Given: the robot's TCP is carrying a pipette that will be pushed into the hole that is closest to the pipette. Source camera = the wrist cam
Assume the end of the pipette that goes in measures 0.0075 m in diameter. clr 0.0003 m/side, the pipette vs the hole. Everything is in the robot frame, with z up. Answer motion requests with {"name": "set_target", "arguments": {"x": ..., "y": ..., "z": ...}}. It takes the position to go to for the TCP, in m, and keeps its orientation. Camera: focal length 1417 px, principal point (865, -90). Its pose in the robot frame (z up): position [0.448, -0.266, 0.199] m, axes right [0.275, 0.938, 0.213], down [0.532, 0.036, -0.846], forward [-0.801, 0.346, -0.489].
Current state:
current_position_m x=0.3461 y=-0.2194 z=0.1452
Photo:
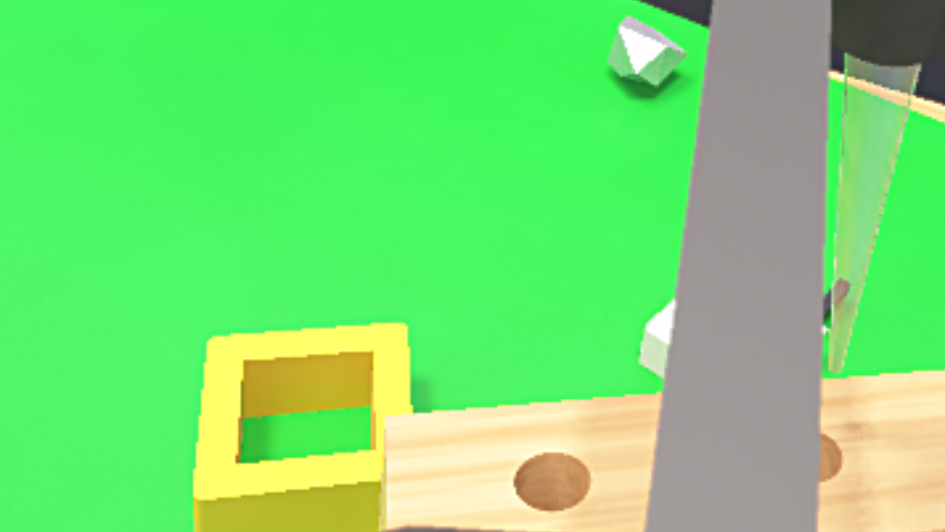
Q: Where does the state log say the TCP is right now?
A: x=0.3461 y=-0.2194 z=0.1452
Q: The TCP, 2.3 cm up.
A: {"name": "set_target", "arguments": {"x": 0.3461, "y": -0.2194, "z": 0.1682}}
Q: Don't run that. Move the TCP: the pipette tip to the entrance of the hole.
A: {"name": "set_target", "arguments": {"x": 0.3501, "y": -0.2217, "z": 0.1359}}
